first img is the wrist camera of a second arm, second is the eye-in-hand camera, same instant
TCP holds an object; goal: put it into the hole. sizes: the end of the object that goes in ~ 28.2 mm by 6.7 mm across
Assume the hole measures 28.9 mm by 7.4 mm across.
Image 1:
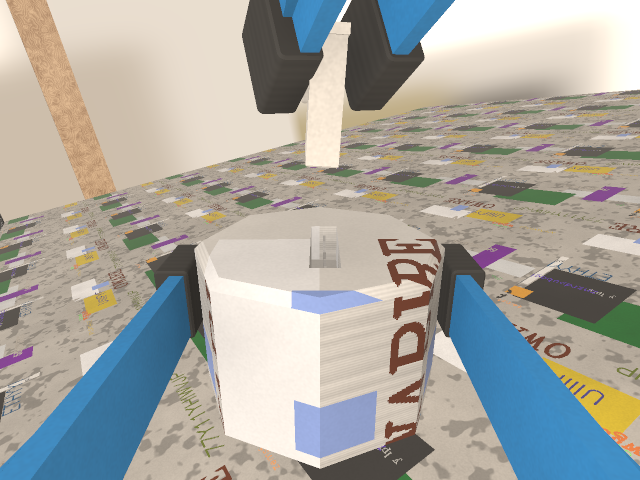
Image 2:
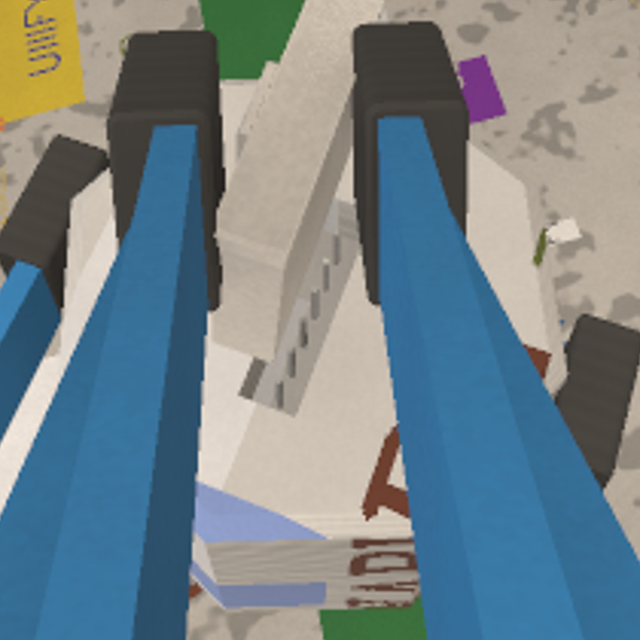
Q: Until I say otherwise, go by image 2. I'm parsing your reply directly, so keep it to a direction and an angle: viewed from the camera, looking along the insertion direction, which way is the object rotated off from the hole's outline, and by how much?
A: counterclockwise 2.0°
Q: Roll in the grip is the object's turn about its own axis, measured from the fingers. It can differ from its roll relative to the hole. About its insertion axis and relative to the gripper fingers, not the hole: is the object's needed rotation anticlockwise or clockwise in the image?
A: anticlockwise
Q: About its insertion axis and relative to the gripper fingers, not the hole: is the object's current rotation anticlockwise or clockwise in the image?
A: clockwise
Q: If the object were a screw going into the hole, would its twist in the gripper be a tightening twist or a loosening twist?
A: It would be a tightening twist of 20.8 degrees.
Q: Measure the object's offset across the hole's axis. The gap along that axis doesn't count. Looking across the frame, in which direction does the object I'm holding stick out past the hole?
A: To the left.
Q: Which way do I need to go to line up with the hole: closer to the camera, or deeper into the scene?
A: Deeper into the scene.
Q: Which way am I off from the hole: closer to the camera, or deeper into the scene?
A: Closer to the camera.
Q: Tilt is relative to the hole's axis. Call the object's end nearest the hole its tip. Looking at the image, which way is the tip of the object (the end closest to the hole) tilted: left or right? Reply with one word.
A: left
